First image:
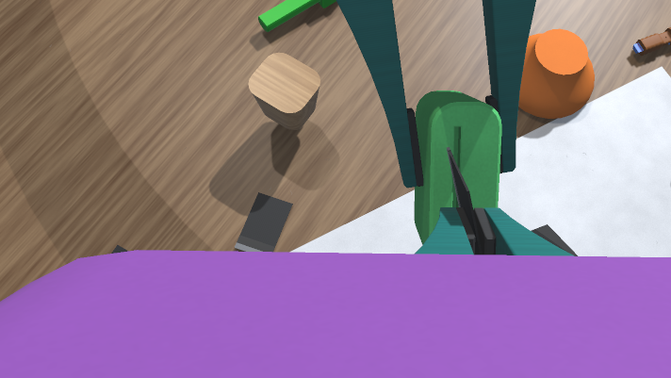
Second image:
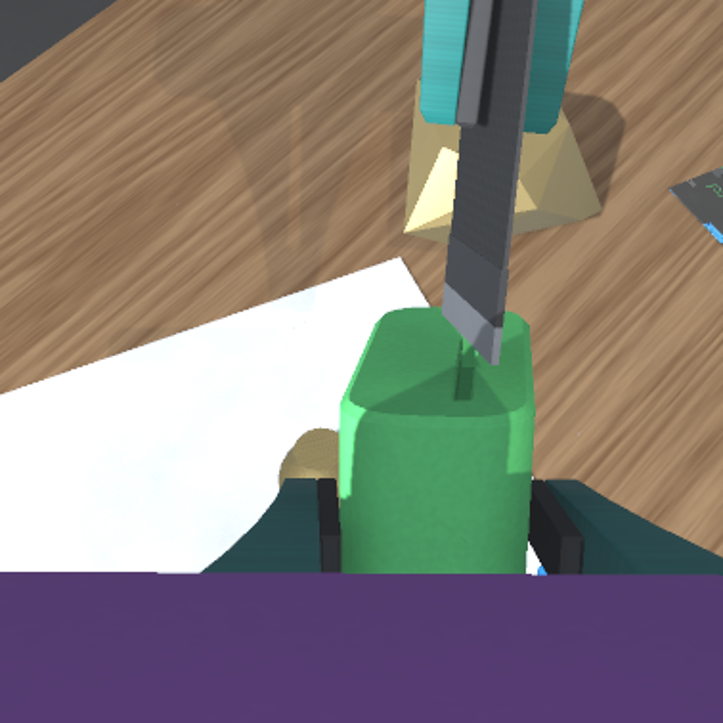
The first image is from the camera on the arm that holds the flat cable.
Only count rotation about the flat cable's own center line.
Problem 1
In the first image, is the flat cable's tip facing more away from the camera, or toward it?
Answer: Away
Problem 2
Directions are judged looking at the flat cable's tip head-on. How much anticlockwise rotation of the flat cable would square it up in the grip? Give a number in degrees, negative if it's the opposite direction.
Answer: +13
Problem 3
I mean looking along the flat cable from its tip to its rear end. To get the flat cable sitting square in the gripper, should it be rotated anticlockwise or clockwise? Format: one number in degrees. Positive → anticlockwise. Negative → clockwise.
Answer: +13
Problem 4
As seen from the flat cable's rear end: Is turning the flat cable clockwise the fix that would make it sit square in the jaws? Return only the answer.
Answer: Yes
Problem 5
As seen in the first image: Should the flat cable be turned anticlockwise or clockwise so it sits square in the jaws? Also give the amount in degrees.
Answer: Clockwise, 13°
